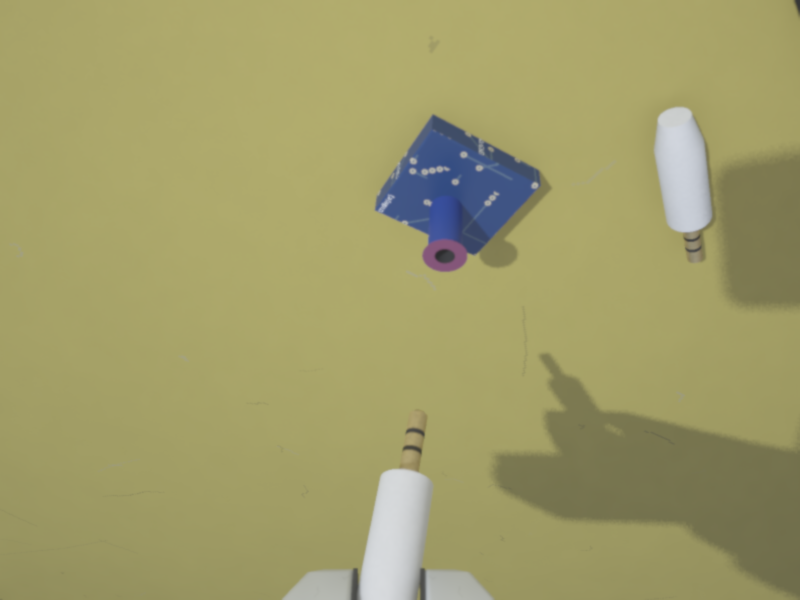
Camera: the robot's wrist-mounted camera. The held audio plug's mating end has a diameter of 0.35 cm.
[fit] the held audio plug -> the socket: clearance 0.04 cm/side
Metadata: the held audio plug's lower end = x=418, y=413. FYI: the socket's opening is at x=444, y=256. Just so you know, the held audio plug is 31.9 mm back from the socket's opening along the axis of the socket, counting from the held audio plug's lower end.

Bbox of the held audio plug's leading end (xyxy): [412, 409, 425, 416]
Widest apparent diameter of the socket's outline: 20 px
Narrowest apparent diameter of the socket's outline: 14 px
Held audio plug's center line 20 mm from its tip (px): x=401, y=515
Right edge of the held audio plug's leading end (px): x=425, y=414
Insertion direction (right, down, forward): [0.06, -0.75, 0.66]
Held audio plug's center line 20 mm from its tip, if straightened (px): x=413, y=516
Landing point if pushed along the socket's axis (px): x=425, y=287
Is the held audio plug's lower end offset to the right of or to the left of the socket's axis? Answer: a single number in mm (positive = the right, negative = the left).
-3.8
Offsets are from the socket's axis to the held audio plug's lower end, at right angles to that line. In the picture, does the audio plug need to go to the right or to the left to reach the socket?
It needs to go to the right.
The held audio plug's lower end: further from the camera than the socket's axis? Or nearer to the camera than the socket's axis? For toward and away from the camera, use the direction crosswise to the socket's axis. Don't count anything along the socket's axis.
Further
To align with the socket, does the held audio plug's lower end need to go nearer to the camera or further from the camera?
Nearer
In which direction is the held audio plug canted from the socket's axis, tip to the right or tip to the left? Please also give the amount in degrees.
Right, 6°
